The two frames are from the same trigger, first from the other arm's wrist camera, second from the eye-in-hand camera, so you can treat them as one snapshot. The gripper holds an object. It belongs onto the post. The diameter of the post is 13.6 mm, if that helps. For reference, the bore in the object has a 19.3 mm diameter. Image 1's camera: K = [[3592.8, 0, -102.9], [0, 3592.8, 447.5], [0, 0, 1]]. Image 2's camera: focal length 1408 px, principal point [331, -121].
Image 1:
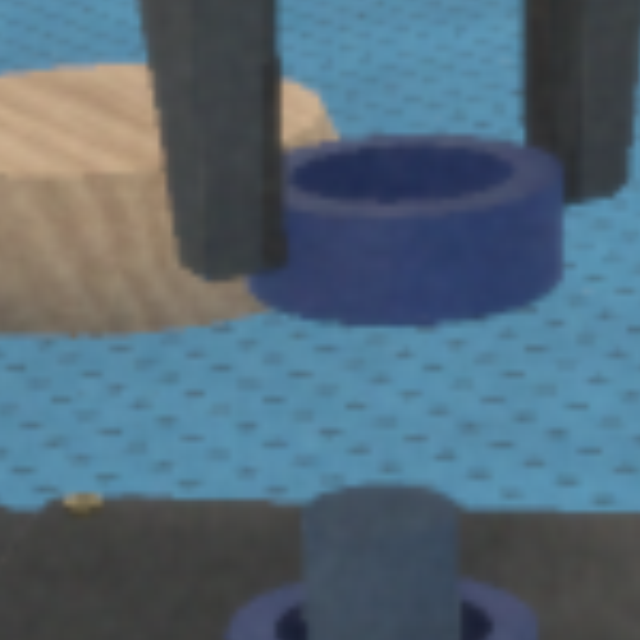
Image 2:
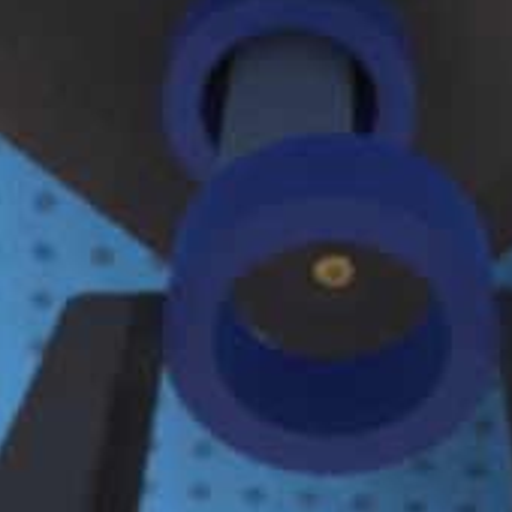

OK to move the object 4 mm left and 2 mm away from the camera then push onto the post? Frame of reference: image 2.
Yes. It's already straight, so go ahead.
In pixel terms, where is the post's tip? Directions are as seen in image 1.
[379, 509]
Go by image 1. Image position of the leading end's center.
[403, 280]
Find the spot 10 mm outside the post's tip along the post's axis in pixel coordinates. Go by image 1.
[376, 402]
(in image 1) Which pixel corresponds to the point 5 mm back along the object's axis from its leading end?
[402, 225]
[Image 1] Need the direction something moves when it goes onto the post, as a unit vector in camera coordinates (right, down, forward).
[0.07, 0.94, 0.32]
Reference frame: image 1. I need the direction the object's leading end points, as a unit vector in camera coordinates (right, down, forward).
[0.07, 0.94, 0.32]
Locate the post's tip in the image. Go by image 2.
[286, 164]
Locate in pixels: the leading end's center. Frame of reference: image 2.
[331, 268]
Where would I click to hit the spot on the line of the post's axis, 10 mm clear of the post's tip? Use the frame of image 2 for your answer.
[283, 222]
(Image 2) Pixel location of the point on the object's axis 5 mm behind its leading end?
[331, 304]
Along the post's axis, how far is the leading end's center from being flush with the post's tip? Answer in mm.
20 mm
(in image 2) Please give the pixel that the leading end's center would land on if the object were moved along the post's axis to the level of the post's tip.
[331, 147]
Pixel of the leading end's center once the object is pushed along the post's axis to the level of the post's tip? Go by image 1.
[408, 492]
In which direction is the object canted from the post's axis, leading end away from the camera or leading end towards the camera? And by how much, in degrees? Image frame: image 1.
0 degrees
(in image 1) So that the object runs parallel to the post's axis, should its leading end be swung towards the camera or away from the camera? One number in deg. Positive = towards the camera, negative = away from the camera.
0
